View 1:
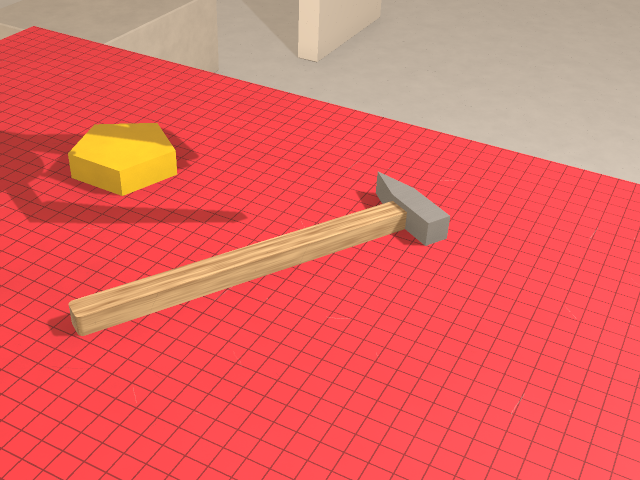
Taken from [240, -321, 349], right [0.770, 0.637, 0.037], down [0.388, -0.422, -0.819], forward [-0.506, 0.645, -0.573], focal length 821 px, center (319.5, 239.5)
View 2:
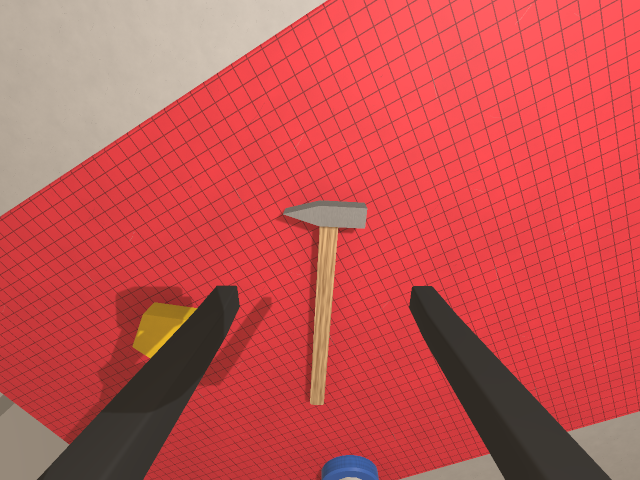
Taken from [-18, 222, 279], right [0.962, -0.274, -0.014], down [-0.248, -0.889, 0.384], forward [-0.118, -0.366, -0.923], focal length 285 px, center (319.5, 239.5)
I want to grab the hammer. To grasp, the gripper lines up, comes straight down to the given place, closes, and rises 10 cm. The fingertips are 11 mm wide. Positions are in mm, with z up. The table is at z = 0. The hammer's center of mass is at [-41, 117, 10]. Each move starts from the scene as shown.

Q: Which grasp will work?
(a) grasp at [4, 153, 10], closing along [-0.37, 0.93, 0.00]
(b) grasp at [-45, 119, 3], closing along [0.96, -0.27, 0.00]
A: (b)

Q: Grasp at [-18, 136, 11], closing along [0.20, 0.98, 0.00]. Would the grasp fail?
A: No.

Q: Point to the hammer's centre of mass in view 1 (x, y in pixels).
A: [386, 218]
